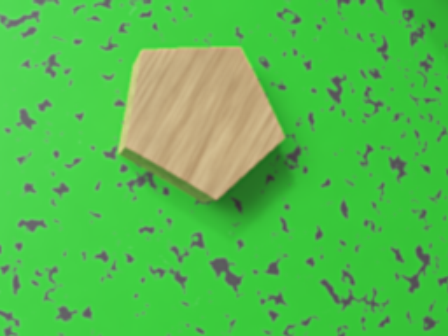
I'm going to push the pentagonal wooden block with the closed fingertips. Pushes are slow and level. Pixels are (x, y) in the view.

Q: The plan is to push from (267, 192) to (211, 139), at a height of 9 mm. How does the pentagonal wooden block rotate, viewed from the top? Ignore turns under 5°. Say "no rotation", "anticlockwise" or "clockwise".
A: no rotation
